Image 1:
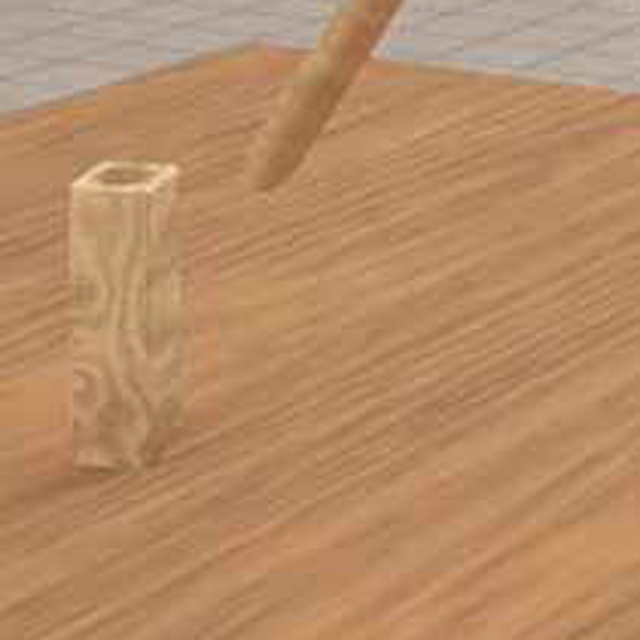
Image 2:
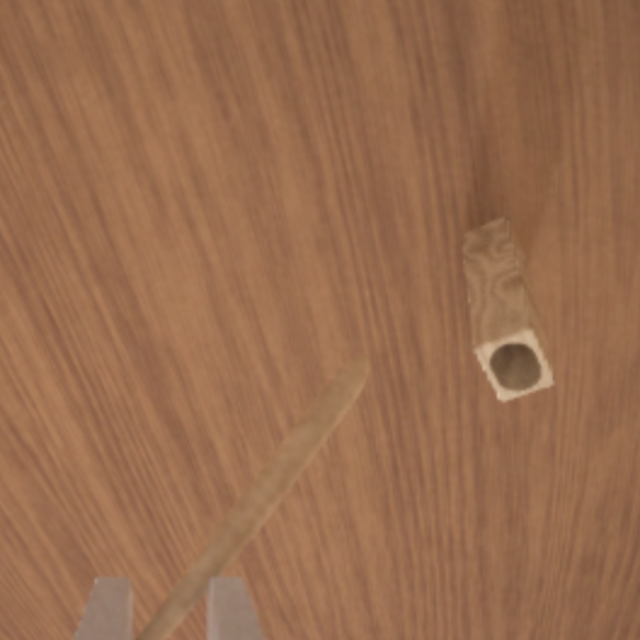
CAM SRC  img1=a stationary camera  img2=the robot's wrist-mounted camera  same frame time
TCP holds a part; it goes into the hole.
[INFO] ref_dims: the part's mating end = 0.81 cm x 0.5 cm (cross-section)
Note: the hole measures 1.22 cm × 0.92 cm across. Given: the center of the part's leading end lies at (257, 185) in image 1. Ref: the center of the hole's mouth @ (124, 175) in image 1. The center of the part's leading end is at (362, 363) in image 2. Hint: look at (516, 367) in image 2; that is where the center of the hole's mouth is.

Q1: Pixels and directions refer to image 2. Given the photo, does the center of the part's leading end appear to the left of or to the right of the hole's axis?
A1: left
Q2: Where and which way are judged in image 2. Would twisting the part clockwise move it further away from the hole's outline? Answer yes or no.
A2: Yes
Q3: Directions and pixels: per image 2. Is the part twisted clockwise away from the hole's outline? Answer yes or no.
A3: Yes
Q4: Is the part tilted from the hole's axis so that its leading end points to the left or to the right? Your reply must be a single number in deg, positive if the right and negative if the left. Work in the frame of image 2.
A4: +30
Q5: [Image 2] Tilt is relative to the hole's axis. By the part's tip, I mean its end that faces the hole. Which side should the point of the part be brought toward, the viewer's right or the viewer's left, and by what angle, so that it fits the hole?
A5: The viewer's left, 30°
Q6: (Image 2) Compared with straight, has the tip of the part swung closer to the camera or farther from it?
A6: closer
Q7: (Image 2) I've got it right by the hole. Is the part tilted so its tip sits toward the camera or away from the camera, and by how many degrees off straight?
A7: Tip toward the camera, 12°
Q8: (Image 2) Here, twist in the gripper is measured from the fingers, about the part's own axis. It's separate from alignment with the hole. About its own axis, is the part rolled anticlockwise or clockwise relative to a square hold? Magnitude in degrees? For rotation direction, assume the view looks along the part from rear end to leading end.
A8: 11° anticlockwise
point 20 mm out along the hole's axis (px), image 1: (122, 40)
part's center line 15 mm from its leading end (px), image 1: (311, 98)
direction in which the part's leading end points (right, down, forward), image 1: [-0.53, 0.81, 0.25]
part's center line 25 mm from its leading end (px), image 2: (285, 466)
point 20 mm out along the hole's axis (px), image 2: (526, 444)
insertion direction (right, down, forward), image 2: [0.23, -0.68, 0.69]
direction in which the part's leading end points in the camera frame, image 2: [0.62, -0.73, 0.30]
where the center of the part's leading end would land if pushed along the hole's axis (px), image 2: (363, 349)
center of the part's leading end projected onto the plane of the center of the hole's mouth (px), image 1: (257, 213)
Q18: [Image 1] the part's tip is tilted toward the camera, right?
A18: no
